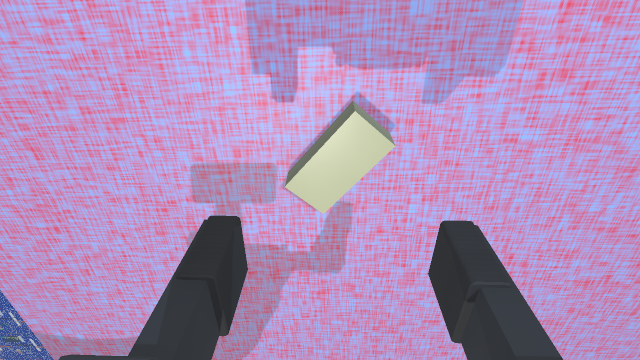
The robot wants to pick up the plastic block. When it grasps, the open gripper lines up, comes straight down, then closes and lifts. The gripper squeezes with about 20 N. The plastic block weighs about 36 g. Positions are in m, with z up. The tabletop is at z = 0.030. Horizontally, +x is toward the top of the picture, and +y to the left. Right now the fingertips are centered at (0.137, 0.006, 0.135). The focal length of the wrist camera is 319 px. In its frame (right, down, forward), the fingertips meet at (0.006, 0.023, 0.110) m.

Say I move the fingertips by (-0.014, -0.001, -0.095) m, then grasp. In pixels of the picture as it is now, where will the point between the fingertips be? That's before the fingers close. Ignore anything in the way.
(337, 160)

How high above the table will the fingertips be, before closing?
0.010 m

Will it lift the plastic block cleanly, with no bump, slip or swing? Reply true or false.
true
